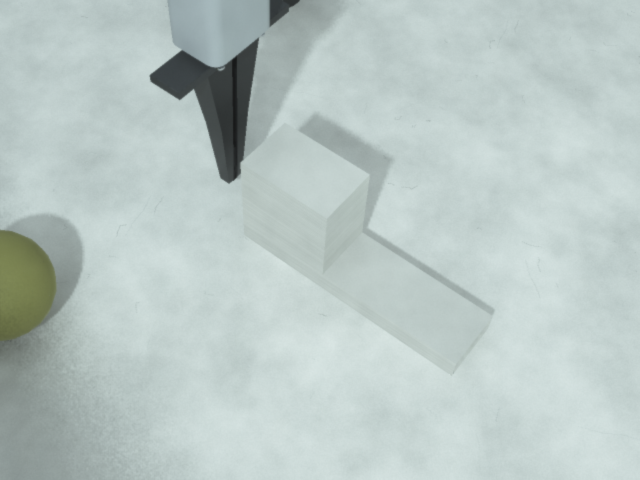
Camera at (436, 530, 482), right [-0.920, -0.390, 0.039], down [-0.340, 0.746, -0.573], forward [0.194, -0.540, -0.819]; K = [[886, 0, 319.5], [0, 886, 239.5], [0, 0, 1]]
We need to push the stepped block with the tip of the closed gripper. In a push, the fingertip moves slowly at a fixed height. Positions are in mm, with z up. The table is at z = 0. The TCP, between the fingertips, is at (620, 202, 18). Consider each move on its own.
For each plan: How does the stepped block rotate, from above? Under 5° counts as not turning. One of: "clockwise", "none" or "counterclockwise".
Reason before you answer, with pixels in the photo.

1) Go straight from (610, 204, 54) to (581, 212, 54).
Center of mass: (328, 229)
Path: (242, 150) to (278, 173)
The line of the push goes through the center of mass.
That leaves almost no lever to turn it.
Answer: none

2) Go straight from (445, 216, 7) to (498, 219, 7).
Center of mass: (328, 229)
Path: (472, 295) to (391, 269)
Looking along the push, its line passes 1 mm right of the center of mass.
The fingertip meets that side 72° from head-on, so it slides along it, and the force ends up left of the center of mass.
That turns it clockwise.
Answer: clockwise
